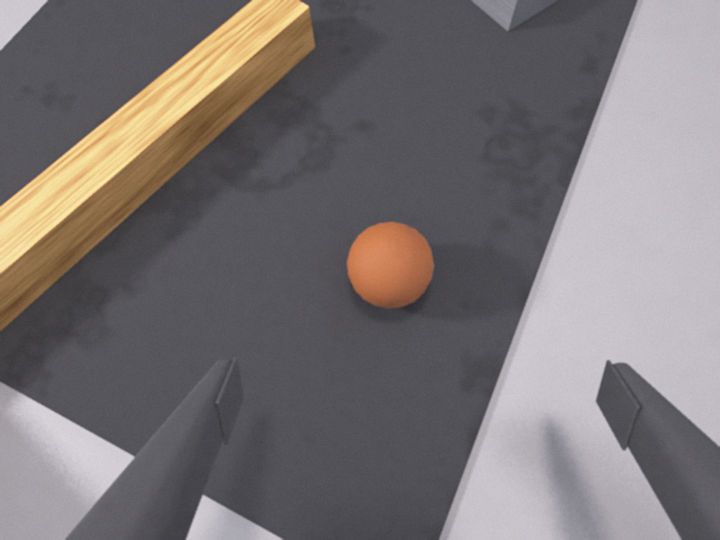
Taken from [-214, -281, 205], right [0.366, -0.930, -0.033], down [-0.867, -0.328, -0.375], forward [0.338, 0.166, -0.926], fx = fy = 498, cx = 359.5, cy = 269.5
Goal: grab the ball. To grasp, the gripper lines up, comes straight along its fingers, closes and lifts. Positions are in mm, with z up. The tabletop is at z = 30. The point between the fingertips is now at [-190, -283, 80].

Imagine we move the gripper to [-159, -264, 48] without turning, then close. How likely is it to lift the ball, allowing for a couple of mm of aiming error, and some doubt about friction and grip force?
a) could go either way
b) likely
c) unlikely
a

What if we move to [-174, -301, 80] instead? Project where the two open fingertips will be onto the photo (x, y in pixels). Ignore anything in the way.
[332, 342] and [686, 344]

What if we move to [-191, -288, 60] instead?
[272, 399] and [587, 402]

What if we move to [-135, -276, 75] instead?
[305, 199] and [606, 198]

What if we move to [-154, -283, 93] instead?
[291, 235] and [650, 235]

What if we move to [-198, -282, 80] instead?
[222, 403] and [588, 407]

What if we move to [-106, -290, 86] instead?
[385, 114] and [693, 111]

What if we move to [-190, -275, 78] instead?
[214, 367] and [565, 370]
